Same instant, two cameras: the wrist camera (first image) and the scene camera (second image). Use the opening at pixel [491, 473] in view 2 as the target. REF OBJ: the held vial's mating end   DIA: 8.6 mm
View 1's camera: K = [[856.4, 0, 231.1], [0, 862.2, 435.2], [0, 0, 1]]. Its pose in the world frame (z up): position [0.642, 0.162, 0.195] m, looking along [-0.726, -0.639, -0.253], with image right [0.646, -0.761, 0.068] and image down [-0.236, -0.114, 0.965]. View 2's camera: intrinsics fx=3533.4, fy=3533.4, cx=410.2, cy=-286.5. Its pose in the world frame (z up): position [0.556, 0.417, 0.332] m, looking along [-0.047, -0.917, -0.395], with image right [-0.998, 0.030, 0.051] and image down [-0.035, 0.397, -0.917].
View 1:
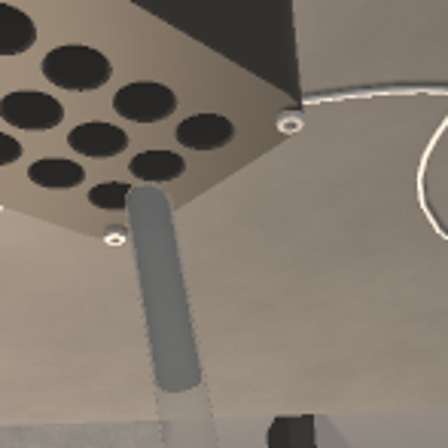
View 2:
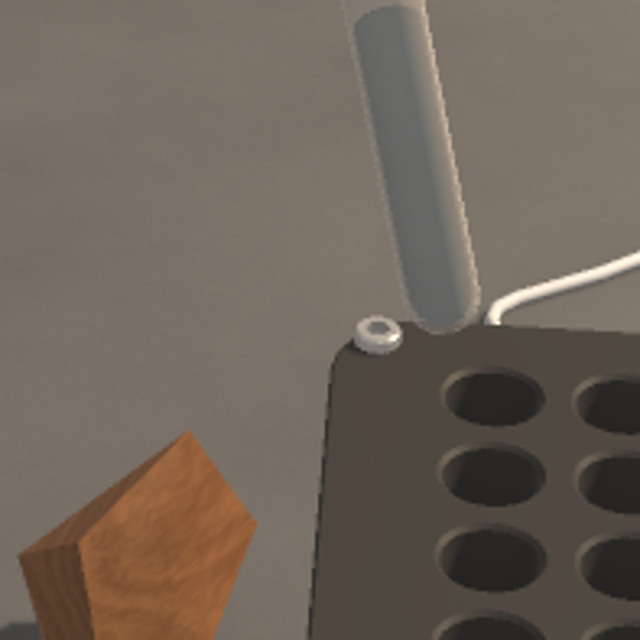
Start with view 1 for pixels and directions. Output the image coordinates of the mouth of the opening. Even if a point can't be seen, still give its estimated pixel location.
(145, 102)
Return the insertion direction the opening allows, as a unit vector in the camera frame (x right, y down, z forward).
[-0.07, -0.97, 0.25]
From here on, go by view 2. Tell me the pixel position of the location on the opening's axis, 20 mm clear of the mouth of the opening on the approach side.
(502, 327)
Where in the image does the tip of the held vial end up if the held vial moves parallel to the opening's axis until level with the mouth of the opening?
(435, 502)
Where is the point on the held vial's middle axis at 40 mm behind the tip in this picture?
(387, 23)
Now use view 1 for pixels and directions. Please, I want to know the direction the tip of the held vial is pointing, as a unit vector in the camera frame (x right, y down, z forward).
[-0.18, -0.89, 0.43]
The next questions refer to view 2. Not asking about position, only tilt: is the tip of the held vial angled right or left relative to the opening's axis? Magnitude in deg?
right, 12°
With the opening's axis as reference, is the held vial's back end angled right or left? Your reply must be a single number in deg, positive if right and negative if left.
-12
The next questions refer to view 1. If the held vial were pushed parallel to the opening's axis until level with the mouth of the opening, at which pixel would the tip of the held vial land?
(139, 72)
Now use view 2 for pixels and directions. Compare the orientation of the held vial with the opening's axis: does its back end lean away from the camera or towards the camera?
towards
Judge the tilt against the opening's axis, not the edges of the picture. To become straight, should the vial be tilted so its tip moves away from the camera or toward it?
It should be tilted so its tip moves toward the camera.
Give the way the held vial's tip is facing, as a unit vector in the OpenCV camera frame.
[0.17, 0.89, 0.43]
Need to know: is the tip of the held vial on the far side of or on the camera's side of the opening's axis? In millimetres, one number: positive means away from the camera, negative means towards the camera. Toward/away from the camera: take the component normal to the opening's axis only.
-6.4
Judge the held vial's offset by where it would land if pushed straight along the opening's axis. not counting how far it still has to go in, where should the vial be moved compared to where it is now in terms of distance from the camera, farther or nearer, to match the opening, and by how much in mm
farther, 6.4 mm
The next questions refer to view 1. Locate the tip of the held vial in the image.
(145, 187)
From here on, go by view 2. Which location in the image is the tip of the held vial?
(447, 326)
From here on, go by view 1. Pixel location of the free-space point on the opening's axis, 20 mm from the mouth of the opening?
(149, 194)
